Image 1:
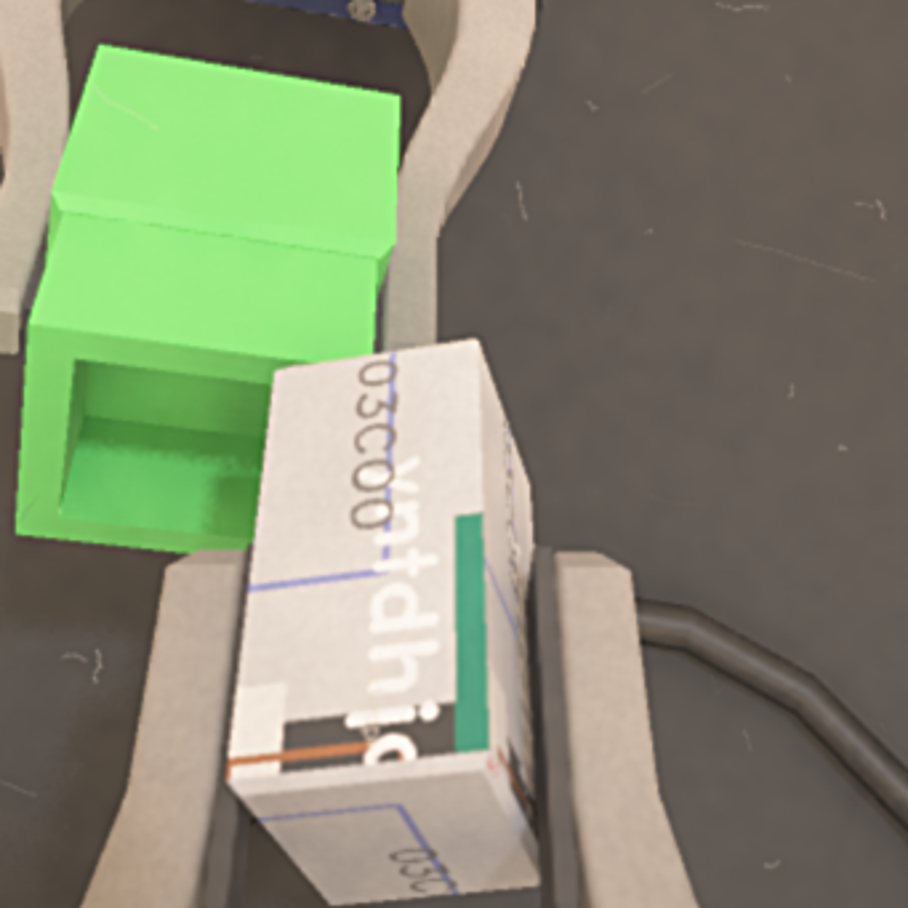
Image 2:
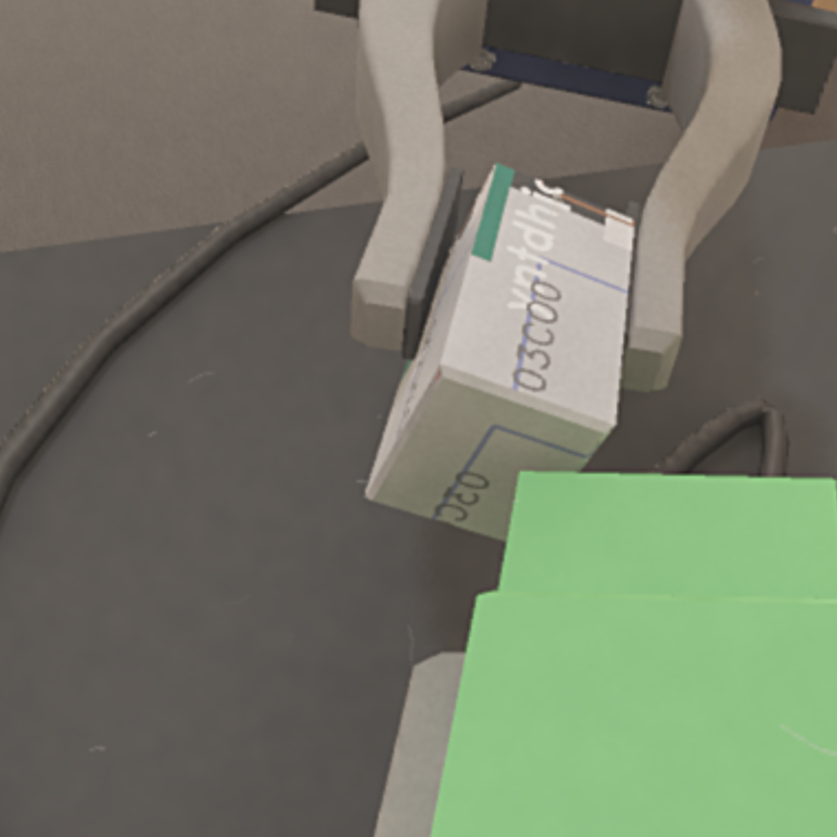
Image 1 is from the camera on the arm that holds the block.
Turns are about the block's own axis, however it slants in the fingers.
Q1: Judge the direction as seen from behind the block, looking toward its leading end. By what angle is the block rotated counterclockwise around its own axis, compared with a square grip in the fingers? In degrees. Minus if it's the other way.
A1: +15.2
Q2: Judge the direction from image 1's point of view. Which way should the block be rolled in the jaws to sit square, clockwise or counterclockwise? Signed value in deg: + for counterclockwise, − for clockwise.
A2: -15.2
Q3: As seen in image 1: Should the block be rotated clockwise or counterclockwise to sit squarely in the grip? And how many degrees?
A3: Clockwise, 15.2°
